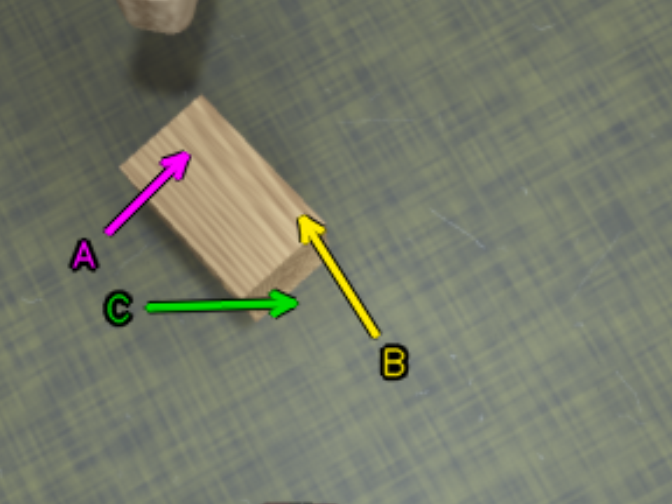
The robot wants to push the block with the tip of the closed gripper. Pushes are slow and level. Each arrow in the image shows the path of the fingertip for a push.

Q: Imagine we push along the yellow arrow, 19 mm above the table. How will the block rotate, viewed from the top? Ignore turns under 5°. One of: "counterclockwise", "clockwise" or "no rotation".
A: counterclockwise
